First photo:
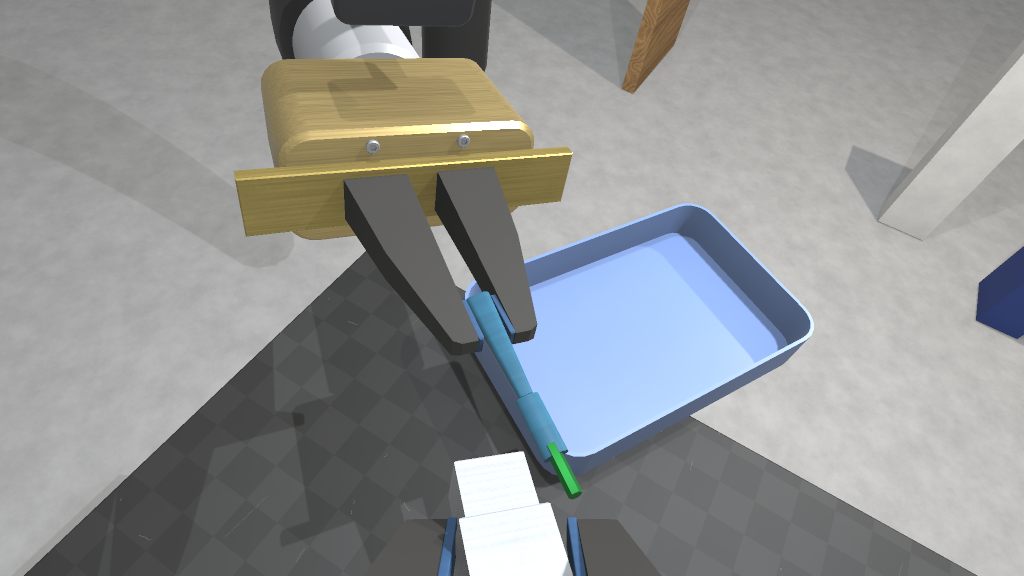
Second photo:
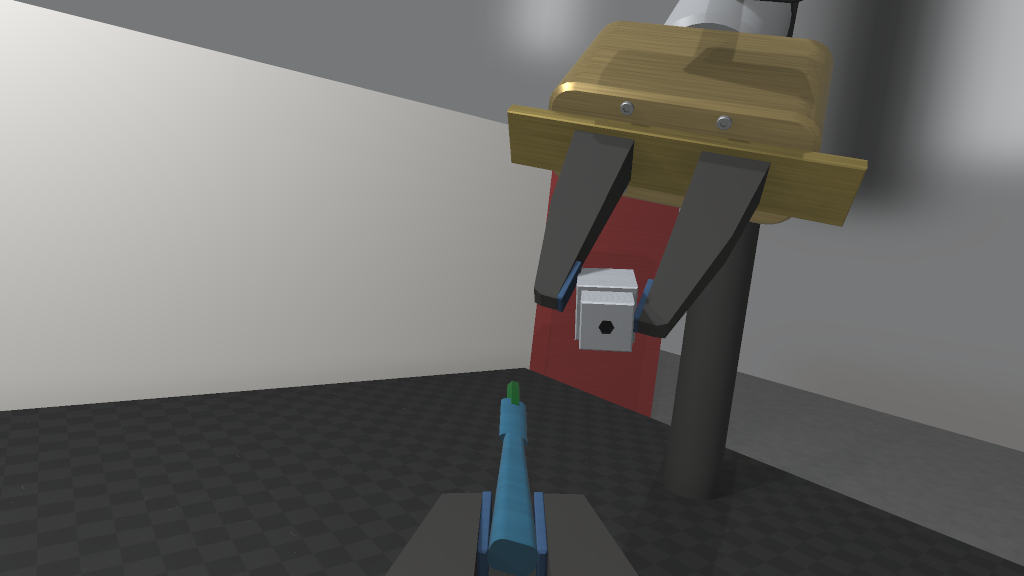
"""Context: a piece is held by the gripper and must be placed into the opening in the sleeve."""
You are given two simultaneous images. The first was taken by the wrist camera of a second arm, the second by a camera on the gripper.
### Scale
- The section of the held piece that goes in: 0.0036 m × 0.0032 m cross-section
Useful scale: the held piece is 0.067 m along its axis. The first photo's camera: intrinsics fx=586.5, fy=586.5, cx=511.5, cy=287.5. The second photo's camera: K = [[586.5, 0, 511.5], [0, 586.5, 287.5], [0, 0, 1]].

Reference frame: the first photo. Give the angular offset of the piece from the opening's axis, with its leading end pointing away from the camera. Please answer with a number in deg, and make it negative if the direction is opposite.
2
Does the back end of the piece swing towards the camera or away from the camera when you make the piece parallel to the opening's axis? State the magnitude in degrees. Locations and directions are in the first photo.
2° away
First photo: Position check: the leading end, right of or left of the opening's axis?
Right
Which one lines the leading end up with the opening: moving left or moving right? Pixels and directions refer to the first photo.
Left
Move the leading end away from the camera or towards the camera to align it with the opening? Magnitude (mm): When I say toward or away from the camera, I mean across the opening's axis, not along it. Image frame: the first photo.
24.9 mm towards
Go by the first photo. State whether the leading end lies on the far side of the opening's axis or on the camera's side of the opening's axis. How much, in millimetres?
24.9 mm to the far side
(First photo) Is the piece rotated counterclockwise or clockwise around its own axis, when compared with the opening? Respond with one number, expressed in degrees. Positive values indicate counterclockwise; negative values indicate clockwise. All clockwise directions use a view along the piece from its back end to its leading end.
-18
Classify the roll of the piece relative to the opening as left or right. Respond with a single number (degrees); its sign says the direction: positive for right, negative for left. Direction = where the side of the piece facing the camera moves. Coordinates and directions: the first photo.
-18
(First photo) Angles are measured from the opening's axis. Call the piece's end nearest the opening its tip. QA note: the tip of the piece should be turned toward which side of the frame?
Left
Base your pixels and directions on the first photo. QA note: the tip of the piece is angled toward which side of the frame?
Right
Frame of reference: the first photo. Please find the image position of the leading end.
(575, 495)
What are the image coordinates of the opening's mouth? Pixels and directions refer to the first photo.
(484, 472)
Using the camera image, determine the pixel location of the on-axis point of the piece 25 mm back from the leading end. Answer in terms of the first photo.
(533, 410)
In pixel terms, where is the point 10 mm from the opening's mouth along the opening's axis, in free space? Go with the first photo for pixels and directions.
(474, 430)
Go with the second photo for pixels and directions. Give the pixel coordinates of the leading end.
(513, 386)
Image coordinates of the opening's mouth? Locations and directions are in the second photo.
(606, 327)
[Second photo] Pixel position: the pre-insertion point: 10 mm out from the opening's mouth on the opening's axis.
(606, 339)
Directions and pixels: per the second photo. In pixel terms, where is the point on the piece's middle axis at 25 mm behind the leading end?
(513, 431)
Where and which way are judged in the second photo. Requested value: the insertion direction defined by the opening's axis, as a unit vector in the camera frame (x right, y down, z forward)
[0.14, -0.24, 0.96]
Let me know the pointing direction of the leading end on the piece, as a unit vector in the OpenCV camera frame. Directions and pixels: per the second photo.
[0.01, -0.25, 0.97]
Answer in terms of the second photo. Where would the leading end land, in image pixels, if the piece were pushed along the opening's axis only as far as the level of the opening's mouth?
(513, 385)
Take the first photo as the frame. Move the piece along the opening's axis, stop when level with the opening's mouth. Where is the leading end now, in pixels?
(576, 497)
